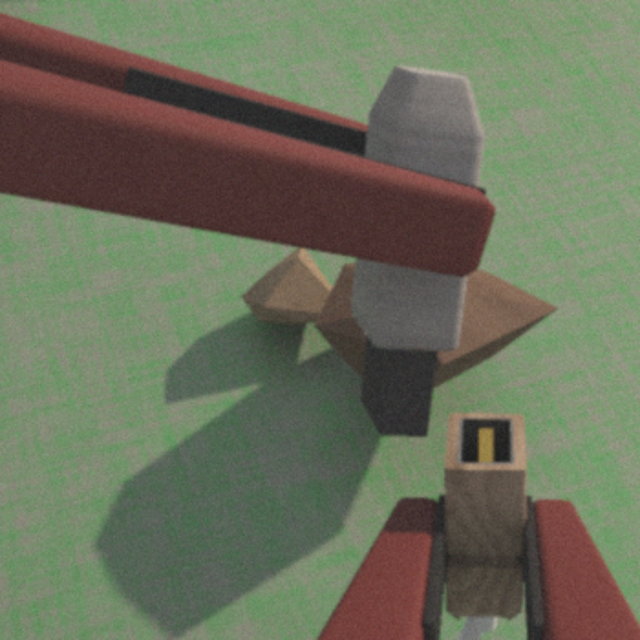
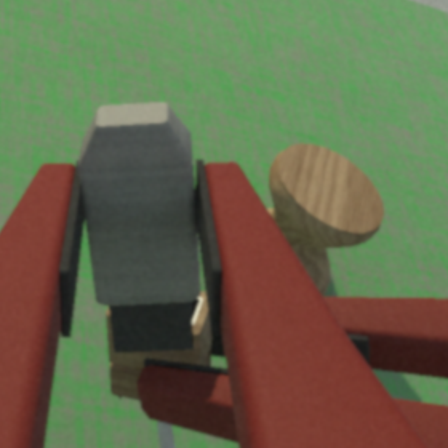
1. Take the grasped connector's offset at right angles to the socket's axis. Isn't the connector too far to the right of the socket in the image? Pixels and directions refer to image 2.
No
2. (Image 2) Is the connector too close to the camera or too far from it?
Too close
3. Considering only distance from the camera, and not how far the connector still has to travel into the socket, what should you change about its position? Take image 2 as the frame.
Move it farther from the camera
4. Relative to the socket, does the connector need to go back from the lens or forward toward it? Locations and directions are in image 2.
Back from the lens, 12.5 mm.
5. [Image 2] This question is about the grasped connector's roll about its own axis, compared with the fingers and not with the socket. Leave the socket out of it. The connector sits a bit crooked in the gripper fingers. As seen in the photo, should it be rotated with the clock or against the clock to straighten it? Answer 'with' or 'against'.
against
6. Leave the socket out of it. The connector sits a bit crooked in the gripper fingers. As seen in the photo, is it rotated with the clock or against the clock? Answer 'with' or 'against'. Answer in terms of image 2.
with
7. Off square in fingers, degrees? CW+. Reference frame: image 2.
+2.1°
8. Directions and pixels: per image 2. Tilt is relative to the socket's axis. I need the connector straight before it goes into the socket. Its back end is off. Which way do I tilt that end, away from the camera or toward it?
Toward the camera.
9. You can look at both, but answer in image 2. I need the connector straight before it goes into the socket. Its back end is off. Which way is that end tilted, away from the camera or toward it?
Away from the camera.
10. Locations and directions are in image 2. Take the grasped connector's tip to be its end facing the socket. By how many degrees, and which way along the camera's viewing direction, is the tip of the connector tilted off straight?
8.2° toward the camera
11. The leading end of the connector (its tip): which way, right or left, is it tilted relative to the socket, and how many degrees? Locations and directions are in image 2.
Right, 3.4°
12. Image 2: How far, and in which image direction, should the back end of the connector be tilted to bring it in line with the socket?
3.4° to the right
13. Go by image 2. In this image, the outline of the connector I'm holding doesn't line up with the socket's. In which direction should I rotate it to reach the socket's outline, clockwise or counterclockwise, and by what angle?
Clockwise, 16.0°.
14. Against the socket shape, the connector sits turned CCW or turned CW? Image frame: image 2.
CCW
